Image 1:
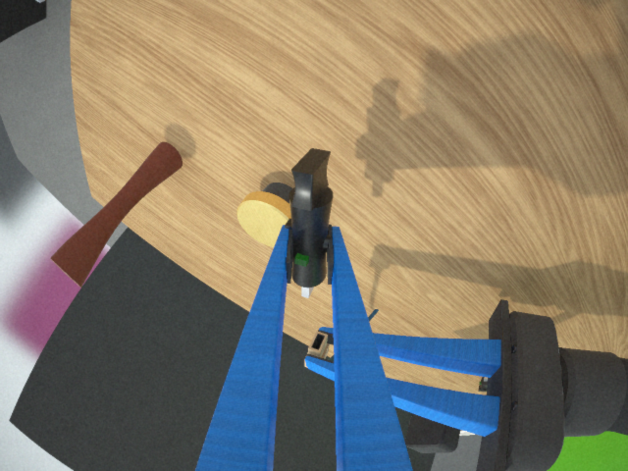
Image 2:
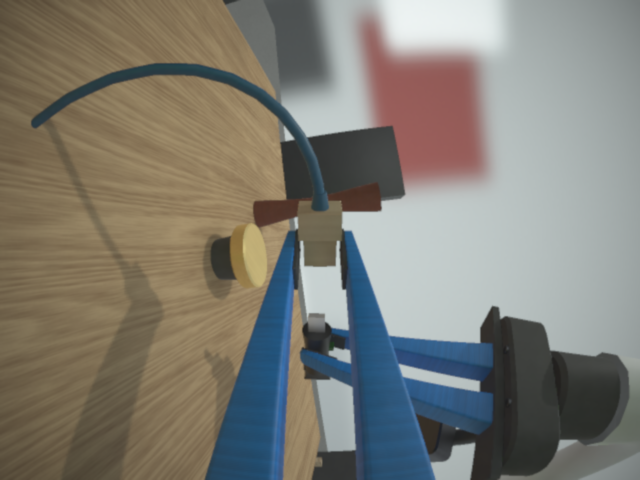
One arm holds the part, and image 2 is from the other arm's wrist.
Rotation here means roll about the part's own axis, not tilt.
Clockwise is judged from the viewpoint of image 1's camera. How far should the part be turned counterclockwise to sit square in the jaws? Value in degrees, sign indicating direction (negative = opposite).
19.2

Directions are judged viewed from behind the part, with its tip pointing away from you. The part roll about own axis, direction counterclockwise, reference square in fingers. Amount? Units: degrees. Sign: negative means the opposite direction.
-19.2

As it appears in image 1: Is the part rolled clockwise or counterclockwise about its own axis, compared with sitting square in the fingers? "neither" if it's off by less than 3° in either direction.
clockwise

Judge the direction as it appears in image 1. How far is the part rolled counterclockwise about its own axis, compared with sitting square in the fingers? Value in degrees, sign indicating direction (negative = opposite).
-19.2
